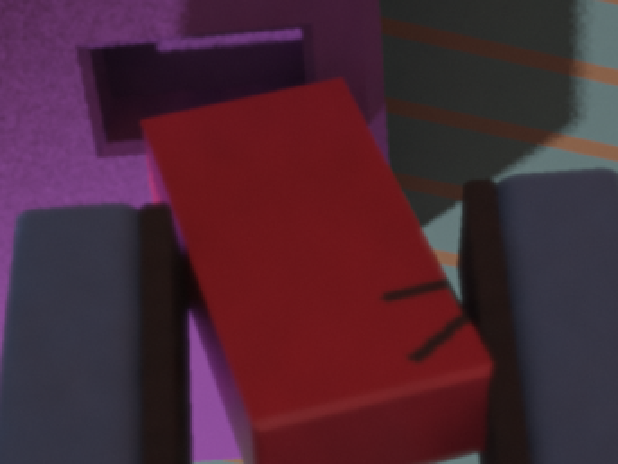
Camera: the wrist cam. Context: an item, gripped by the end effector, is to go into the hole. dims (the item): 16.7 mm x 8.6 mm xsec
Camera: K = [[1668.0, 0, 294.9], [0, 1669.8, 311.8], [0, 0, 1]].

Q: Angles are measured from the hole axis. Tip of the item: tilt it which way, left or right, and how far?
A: 14° to the right
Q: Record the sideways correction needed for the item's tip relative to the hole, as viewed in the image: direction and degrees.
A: Right, 14°
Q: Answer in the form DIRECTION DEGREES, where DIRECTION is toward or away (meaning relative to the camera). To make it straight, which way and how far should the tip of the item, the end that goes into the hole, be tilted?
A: away 3
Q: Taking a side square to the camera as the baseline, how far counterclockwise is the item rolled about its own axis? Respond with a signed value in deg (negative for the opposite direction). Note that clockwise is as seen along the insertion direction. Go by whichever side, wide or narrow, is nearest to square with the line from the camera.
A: -14
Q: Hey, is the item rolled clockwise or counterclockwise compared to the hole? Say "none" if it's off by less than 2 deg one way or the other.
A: none
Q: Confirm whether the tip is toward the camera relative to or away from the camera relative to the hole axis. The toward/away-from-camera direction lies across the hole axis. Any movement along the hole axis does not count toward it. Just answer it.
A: Away
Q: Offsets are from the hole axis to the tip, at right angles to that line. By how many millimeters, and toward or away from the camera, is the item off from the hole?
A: 1.6 mm away from the camera.
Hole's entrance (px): [201, 92]
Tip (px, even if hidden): [244, 137]
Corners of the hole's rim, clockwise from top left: [88, 53], [301, 34], [310, 130], [105, 148]
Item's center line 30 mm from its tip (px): [353, 388]
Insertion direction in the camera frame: [-0.03, -0.63, 0.78]
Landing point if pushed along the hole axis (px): [244, 109]
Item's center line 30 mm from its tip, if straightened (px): [247, 379]
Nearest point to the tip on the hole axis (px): [200, 120]
